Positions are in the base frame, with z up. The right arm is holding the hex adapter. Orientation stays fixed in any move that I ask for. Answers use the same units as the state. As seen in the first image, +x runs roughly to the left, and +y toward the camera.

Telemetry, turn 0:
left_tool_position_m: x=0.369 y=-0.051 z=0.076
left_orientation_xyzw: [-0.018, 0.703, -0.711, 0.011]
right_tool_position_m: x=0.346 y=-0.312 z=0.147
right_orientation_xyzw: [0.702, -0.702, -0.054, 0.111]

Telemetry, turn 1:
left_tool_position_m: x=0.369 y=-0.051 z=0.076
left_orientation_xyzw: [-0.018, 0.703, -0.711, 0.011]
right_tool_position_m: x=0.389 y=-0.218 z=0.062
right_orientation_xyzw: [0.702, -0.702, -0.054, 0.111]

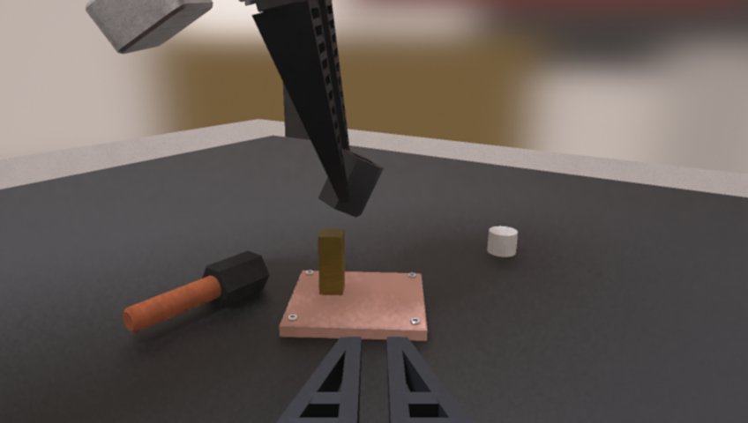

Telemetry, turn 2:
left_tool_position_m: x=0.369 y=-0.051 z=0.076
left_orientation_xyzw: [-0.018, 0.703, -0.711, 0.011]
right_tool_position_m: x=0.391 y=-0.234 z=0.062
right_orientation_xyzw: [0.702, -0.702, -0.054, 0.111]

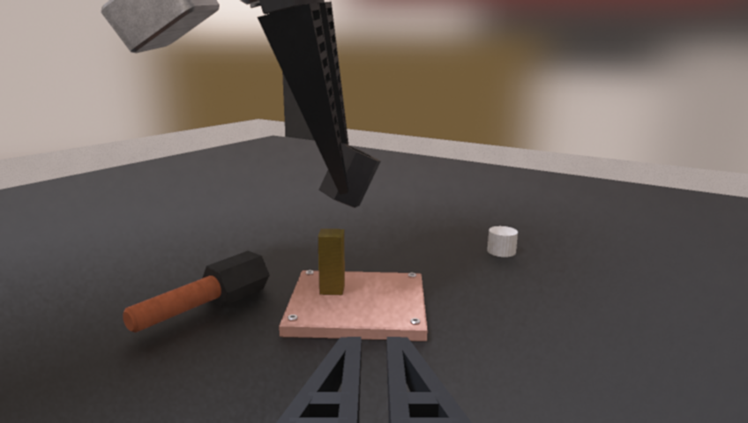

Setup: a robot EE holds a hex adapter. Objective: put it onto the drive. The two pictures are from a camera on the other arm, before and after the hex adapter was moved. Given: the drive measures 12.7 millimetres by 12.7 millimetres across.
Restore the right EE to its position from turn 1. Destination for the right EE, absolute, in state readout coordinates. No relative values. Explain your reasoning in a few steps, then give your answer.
Now at x=0.391 y=-0.234 z=0.062
Move by x=-0.002 y=0.016 z=0.000
x: 0.391 - 0.002 = 0.389
y: -0.234 + 0.016 = -0.218
z: 0.062 + 0.000 = 0.062
So: x=0.389 y=-0.218 z=0.062
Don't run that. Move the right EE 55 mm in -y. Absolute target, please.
x=0.391 y=-0.289 z=0.062
